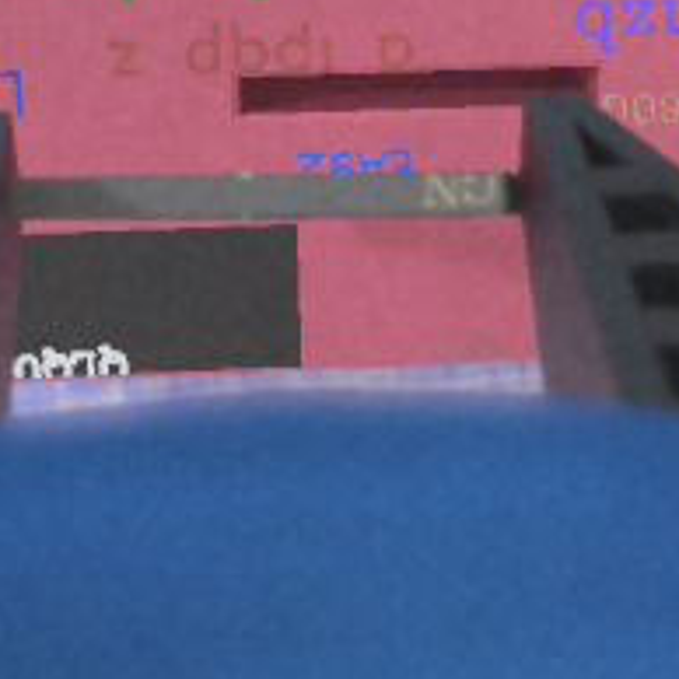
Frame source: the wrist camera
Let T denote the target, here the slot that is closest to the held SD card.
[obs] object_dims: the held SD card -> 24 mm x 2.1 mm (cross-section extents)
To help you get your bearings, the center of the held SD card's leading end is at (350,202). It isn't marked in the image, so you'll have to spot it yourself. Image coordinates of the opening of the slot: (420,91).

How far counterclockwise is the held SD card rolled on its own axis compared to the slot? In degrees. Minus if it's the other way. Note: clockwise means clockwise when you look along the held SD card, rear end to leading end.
0
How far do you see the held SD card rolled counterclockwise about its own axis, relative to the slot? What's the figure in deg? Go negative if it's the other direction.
0
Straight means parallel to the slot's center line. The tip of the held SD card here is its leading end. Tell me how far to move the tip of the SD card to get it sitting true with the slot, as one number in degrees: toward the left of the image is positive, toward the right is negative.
11°
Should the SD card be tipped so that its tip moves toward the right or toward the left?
Its tip should move toward the left.
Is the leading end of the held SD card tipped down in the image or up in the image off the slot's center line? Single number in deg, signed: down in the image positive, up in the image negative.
+16
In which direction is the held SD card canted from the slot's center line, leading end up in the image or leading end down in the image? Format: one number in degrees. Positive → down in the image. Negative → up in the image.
+16
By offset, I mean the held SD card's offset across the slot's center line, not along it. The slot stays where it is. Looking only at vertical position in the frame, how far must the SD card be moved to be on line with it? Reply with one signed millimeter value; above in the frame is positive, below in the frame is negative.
+4.2 mm
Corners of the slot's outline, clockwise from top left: (237,78), (600,67), (600,104), (239,116)
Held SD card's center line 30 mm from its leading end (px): (259,196)
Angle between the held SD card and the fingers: 41°
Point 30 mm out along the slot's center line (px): (464,212)
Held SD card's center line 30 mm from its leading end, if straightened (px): (379,367)
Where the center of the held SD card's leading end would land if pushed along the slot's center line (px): (342,153)
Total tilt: 19°
